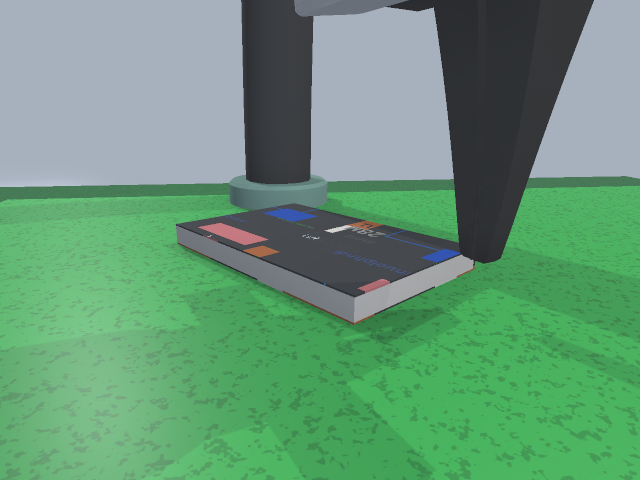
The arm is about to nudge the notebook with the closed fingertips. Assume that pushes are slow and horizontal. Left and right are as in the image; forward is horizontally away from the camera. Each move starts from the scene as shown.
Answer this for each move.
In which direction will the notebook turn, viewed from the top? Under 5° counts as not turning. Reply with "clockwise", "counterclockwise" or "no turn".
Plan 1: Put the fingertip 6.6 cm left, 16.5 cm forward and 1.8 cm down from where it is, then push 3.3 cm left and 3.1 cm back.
counterclockwise
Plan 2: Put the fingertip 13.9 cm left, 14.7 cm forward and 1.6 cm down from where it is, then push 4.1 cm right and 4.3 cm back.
no turn
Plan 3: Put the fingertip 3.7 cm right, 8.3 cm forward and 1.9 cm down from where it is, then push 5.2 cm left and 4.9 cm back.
clockwise
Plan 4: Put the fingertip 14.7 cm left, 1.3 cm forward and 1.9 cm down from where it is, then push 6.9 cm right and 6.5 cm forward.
clockwise
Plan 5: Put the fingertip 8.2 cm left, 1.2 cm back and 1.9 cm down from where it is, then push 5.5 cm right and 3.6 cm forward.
counterclockwise
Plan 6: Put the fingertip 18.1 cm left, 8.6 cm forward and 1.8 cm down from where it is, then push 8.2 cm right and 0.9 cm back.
clockwise
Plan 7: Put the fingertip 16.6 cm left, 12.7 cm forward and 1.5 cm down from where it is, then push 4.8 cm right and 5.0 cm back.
counterclockwise
